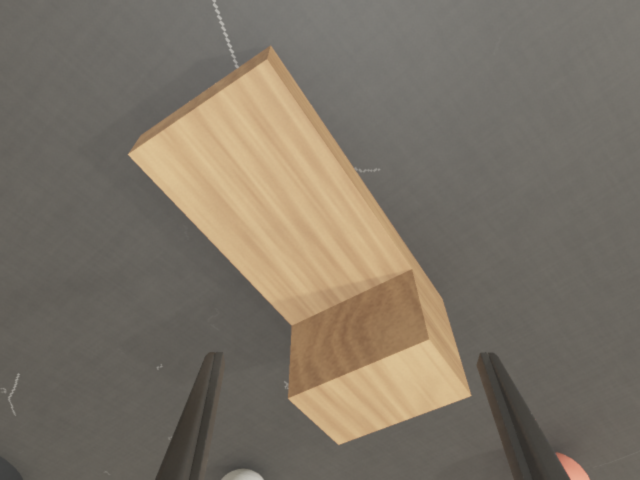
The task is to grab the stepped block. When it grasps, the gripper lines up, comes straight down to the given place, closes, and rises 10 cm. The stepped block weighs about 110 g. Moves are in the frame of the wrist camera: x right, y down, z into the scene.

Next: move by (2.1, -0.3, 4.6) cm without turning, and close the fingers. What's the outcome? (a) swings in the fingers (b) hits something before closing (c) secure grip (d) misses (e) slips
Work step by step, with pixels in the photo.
Open fingertips: (309, 319) and (496, 319)
Their height above the table: 3.8 cm
Way in: clear.
The fingers overlap it by 1.3 cm from their tips.
They meet a corner or a slope.
That's too steep for friction to hold.
Answer: e

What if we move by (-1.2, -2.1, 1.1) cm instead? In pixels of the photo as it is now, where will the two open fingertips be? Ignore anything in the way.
(191, 275) and (424, 276)

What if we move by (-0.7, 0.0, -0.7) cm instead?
(189, 364) and (457, 365)
